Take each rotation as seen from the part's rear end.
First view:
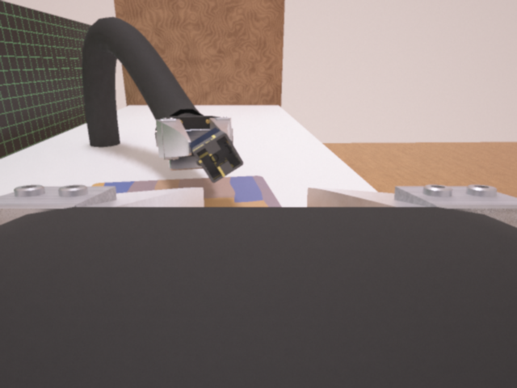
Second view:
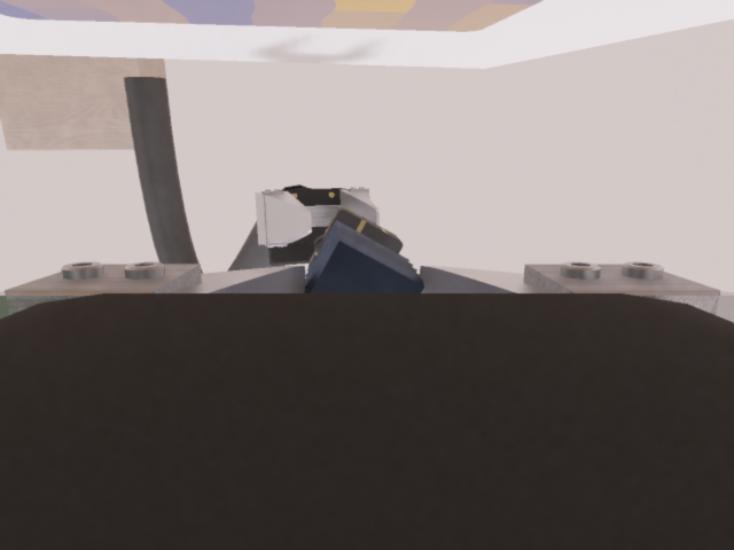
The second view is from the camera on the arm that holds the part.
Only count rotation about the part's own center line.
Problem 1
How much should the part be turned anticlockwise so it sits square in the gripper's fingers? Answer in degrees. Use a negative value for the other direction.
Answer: 29
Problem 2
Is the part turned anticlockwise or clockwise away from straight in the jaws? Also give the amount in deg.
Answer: clockwise, 29°
